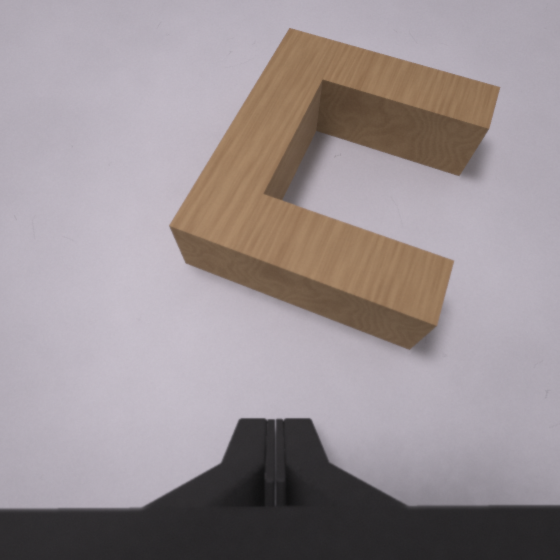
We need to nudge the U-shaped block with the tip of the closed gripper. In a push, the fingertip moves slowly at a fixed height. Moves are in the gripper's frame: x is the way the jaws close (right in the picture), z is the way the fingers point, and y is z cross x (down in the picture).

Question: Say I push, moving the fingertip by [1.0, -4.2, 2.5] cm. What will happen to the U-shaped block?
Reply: It slides along with almost no turn.
